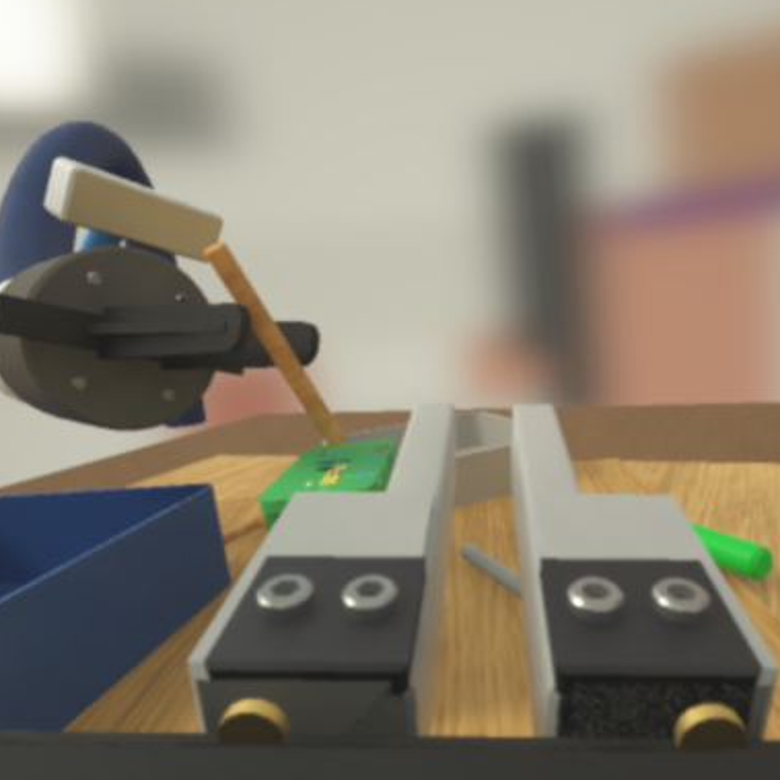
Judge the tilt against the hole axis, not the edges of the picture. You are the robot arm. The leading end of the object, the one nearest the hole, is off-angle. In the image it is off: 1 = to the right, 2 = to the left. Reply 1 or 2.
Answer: 1
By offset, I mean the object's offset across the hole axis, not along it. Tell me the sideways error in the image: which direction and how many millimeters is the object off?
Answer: Right, 5 mm
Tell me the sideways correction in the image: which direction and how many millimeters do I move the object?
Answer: Left, 5 mm
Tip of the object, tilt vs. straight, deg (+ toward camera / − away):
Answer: -20°
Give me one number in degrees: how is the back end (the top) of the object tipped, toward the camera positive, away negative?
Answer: +20°
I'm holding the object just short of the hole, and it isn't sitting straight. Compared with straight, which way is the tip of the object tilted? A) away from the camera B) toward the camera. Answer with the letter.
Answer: A
